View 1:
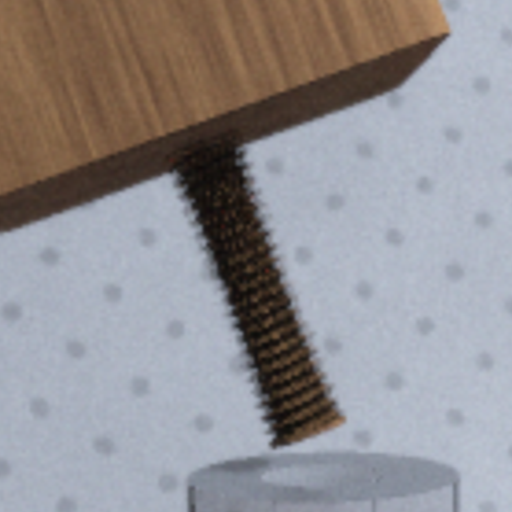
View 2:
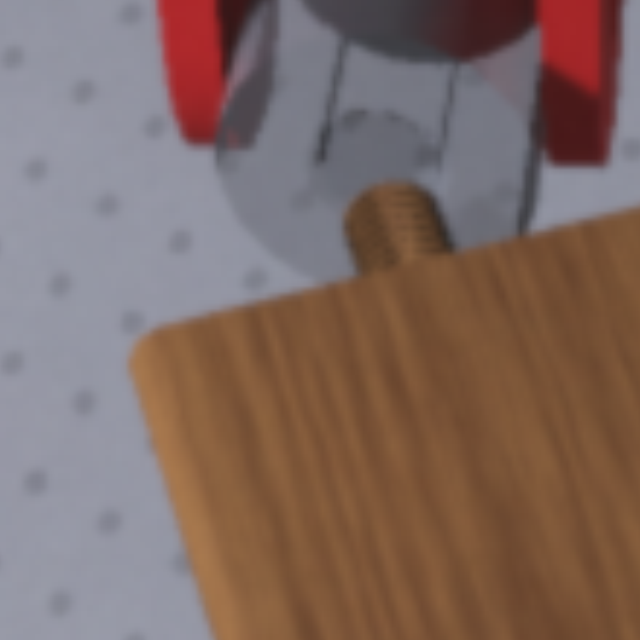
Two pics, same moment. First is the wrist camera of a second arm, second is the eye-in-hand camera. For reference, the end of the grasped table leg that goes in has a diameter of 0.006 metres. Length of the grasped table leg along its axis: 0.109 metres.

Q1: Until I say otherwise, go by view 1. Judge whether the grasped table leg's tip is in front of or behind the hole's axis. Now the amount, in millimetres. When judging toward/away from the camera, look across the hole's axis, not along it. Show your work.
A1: View 1: leading end at (308, 435), hole at (323, 475)
View 2: leading end at (390, 217), hole at (377, 170)
Let g be the gap along the axis, d the offset away from view 1's camera, and s the offset to the right in view 1
s ≈ -1.0 mm
In view 1 it looks 2.8 mm out along the axis: 0.98 g + 0.19 d = 2.8
In view 2 it looks 2.5 mm out along the axis: 0.61 g + 0.77 d + 0.17 s = 2.5
Solving: g = 2.6 mm, d = 1.4 mm
Answer: Behind, 1.4 mm

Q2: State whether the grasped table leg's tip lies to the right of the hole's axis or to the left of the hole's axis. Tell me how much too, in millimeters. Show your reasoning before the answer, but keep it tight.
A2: Leading end at (308, 435), hole at (323, 475)
Gap along the axis ≈ 2.6 mm
Pushed straight in, it lands at (309, 472)
Its miss has a component of 13.6 px to the left
Scale that way ≈ 14.33 px/mm
Offset = 13.6 / 14.33 = 0.9 mm
Answer: Left, 0.9 mm

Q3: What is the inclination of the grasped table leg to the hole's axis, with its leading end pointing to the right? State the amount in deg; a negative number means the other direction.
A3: 19

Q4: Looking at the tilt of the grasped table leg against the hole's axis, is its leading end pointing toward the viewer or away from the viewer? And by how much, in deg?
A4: Toward, 5°

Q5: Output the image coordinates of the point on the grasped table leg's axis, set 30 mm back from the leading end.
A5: (158, 26)

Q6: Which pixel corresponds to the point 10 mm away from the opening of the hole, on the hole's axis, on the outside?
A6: (320, 332)

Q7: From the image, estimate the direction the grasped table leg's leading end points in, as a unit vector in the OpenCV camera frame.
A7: [0.35, 0.94, 0.08]

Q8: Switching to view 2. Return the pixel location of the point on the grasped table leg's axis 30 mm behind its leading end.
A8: (519, 586)

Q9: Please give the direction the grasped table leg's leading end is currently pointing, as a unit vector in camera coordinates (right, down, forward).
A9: [-0.30, -0.78, 0.55]

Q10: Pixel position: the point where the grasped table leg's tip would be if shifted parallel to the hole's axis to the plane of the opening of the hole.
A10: (395, 189)

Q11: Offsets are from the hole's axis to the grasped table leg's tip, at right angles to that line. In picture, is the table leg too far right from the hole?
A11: Yes

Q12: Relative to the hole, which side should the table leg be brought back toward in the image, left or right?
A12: Left
